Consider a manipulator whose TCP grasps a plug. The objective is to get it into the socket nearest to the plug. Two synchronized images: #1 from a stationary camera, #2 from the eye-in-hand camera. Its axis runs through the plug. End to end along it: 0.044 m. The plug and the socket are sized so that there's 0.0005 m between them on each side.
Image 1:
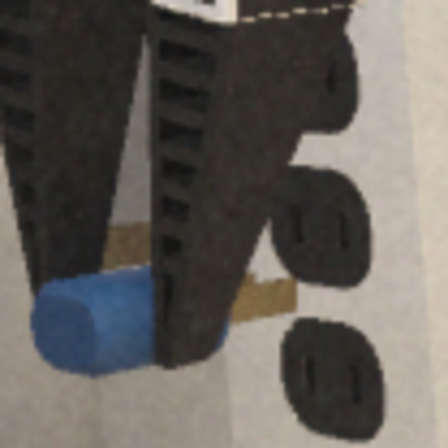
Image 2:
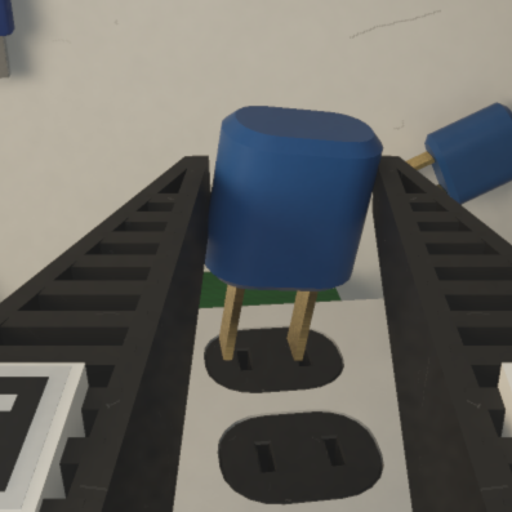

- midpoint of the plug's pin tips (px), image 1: x=275, y=290
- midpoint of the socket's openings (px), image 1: x=318, y=227
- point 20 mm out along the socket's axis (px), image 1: x=239, y=251
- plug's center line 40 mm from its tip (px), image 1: x=84, y=326
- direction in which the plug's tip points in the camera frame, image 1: [0.70, -0.03, 0.72]
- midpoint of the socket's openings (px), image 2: x=300, y=453
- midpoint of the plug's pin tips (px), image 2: x=259, y=350
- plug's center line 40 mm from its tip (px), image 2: x=300, y=148
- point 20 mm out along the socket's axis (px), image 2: x=306, y=361
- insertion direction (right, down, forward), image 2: [-0.05, 0.91, 0.41]
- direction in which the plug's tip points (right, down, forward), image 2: [-0.18, 0.87, 0.45]
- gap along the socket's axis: 18 mm
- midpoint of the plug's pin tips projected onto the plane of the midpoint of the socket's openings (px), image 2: x=256, y=430
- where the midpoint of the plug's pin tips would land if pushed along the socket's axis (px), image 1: x=346, y=267
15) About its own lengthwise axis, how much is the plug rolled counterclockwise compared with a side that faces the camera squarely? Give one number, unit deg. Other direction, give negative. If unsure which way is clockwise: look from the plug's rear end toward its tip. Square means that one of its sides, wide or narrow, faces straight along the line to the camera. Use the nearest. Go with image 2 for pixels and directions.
17
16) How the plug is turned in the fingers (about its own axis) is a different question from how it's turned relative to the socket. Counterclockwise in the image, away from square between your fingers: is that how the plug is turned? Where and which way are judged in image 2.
Yes
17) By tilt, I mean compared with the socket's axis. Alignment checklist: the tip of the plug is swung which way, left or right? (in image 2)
left
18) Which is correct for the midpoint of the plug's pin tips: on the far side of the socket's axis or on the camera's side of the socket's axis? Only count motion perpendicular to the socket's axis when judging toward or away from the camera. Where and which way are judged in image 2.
far side
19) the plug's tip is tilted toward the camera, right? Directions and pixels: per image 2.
no
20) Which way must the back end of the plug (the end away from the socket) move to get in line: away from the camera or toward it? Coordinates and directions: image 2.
Away from the camera
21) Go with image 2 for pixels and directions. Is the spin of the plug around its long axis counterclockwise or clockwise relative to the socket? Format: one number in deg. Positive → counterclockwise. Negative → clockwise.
2
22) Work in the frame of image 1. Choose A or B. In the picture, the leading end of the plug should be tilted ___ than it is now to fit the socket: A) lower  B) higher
B
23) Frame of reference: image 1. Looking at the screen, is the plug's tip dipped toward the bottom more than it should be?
Yes
